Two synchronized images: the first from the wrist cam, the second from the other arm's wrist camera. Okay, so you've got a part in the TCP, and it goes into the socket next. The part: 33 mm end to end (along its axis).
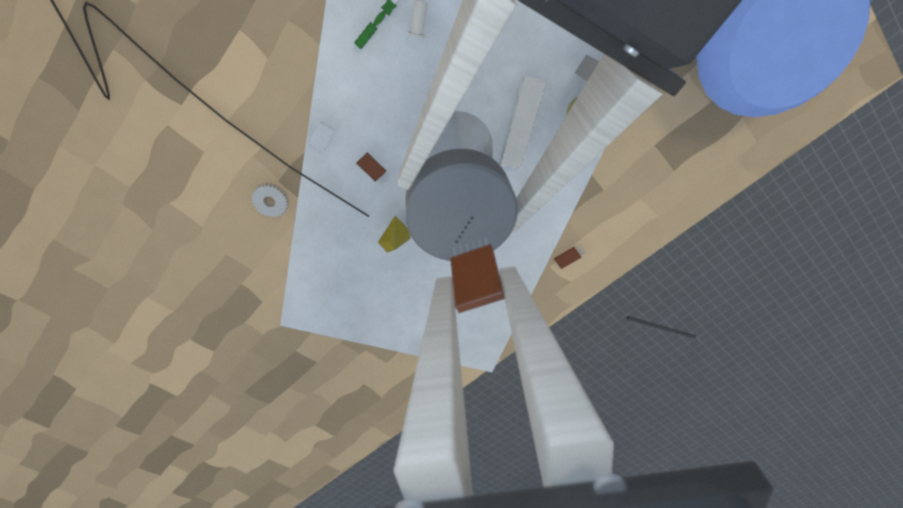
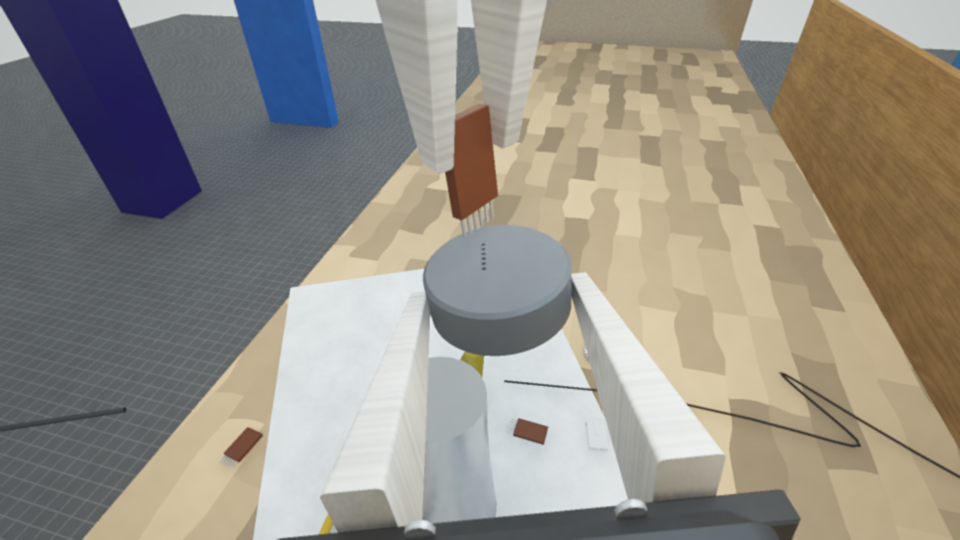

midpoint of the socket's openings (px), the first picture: x=464, y=230

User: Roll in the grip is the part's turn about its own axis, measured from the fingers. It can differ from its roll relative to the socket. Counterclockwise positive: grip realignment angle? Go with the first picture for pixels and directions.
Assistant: -12°
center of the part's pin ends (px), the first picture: x=469, y=243
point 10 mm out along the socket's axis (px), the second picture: x=479, y=229
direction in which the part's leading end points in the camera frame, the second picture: [0.12, 0.81, 0.58]
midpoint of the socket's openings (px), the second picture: x=483, y=256
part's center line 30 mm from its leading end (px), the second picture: x=465, y=127
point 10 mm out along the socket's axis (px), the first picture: x=467, y=243

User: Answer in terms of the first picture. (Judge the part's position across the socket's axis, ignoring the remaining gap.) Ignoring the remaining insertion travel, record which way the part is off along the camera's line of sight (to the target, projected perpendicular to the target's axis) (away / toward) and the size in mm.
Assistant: Toward, 1.3 mm

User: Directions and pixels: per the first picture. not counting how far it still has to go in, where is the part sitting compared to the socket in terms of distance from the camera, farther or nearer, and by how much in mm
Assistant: nearer, 1.3 mm

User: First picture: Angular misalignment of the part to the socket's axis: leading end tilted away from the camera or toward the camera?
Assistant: toward

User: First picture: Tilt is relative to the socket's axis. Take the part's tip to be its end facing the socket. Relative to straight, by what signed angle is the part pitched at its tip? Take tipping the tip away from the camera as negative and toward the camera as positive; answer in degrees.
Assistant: +2°
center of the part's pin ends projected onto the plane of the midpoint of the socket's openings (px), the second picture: x=483, y=259
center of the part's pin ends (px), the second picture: x=478, y=227

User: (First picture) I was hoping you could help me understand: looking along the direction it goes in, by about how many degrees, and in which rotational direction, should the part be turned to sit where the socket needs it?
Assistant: 40° counterclockwise
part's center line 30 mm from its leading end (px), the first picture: x=479, y=296
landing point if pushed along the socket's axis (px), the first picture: x=466, y=227
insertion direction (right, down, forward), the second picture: [0.12, 0.78, 0.61]
